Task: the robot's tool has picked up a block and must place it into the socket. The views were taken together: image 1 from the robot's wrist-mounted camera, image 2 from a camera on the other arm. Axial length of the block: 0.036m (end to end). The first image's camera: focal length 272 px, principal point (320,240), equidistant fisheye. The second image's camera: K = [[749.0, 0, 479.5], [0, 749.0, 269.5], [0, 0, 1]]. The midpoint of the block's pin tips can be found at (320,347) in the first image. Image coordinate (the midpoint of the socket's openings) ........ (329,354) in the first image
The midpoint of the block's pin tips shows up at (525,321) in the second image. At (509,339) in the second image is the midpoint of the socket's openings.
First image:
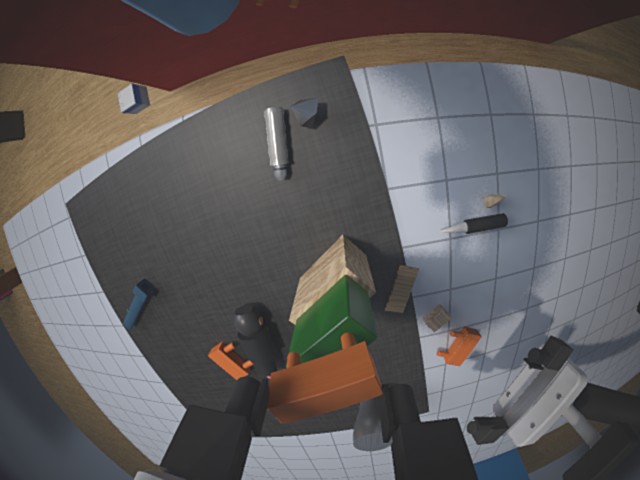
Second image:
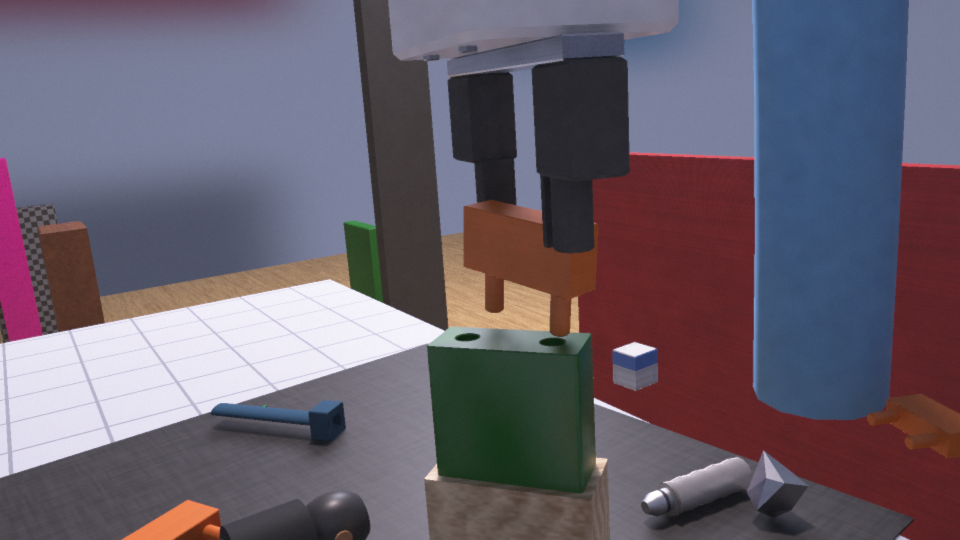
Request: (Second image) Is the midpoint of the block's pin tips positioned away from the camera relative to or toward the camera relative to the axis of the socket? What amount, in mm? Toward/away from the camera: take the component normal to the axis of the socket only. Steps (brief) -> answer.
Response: The second image: leading end at (525,321), socket at (509,339)
The first image: leading end at (320,347), socket at (329,354)
Let g be the gap along the axis, d the offset away from the second image's camera, and s the offset to the right in the second image
s ≈ 5.6 mm
In the second image it looks 5.5 mm out along the axis: 0.95 g + 0.32 d = 5.5
In the first image it looks -4.6 mm across the axis (right is positive): -0.92 d + 0.39 s = -4.6
Solving: g = 3.3 mm, d = 7.4 mm
So: 7.4 mm away

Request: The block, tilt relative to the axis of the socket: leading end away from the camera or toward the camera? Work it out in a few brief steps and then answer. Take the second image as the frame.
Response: Leading end at (525,321)
30 mm back along its center line: (527,231)
If it were straight, that would be at (520,229)
The difference has a component of 1.4 px toward the camera
At about 0.58 px/mm, that's 1.4 / 0.58 = 2.4 mm
Its rear end leans asin(2.4 / 30) = 5° that way, so its leading end points away from the camera
So: away

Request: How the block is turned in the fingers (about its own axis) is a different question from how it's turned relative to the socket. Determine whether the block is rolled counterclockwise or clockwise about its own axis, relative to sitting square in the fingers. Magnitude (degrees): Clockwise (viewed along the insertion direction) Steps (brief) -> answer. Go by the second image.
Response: Across its leading end, its midline runs from (487,307) to (567,336)
Square in the fingers, that would run from (505,303) to (548,341)
So it's rolled about 25° counterclockwise
So: 25° counterclockwise

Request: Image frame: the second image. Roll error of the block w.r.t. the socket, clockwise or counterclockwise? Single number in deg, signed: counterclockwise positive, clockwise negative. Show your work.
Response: Across its leading end, its midline runs from (487,307) to (567,336)
Matched to the socket, that would run from (475,314) to (577,328)
So it's rolled about 25° clockwise
So: -25

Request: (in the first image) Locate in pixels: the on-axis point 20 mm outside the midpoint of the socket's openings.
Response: (328,383)

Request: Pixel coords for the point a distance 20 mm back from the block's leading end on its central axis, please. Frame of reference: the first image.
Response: (322,376)

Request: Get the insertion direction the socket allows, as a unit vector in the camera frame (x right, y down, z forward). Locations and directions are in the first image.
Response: [0.05, -0.33, 0.94]

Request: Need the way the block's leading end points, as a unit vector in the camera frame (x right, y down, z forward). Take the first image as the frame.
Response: [-0.05, -0.30, 0.95]

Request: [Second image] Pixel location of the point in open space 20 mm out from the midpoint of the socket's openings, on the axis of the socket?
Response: (505,277)

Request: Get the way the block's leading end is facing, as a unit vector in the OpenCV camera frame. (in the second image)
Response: [0.00, 0.95, 0.31]

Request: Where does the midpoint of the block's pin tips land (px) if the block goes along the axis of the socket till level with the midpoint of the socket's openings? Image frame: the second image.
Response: (526,331)

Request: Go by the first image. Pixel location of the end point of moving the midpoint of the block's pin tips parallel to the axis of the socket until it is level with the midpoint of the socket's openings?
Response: (320,342)

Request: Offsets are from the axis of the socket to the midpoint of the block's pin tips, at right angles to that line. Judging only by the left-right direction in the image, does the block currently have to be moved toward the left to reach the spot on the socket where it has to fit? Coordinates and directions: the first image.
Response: No

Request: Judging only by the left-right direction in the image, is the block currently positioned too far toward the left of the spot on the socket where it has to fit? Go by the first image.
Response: Yes

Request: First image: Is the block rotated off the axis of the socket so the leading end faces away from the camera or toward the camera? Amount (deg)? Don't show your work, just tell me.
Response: 2° away

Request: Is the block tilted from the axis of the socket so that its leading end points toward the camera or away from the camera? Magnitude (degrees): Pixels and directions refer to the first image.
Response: 2° away
